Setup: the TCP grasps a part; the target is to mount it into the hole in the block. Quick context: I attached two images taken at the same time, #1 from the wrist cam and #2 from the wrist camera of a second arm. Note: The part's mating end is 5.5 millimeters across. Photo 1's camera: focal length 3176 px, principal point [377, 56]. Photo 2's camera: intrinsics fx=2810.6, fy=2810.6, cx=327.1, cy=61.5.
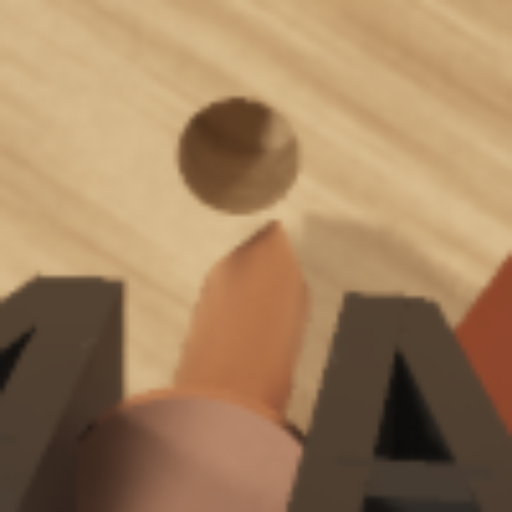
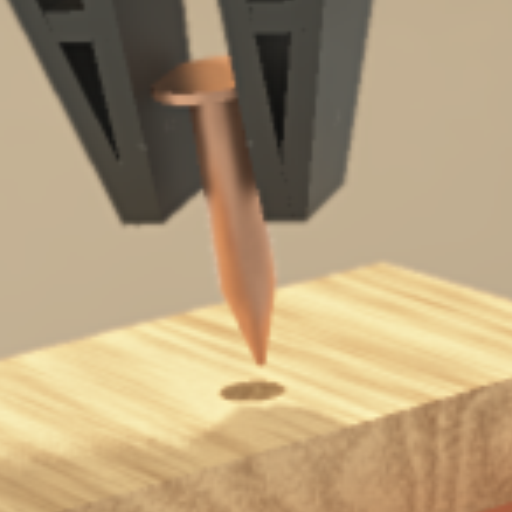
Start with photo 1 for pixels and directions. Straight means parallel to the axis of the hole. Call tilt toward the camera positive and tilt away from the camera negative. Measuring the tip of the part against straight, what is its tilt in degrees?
+6°
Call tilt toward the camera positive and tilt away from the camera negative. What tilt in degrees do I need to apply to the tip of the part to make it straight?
-6°
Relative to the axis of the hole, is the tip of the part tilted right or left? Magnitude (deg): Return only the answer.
right, 3°
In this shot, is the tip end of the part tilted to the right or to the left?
It's tilted to the right.
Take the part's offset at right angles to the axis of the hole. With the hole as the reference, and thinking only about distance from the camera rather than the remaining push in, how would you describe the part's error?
Further from the camera than the target
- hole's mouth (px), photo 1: [238, 156]
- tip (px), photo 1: [275, 226]
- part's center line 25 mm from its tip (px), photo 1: [207, 476]
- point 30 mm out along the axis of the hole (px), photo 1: [195, 385]
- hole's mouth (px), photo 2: [252, 391]
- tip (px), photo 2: [261, 364]
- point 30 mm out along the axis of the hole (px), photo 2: [235, 85]
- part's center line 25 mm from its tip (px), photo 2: [220, 113]
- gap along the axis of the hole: 3.7 mm
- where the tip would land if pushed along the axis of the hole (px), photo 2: [263, 401]
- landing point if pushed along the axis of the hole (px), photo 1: [279, 202]
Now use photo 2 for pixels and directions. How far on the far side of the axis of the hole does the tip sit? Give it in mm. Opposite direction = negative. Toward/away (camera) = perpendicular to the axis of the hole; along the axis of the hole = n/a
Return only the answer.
-3.1
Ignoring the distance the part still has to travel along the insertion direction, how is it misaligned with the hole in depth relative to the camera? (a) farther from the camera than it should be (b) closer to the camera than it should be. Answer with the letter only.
b
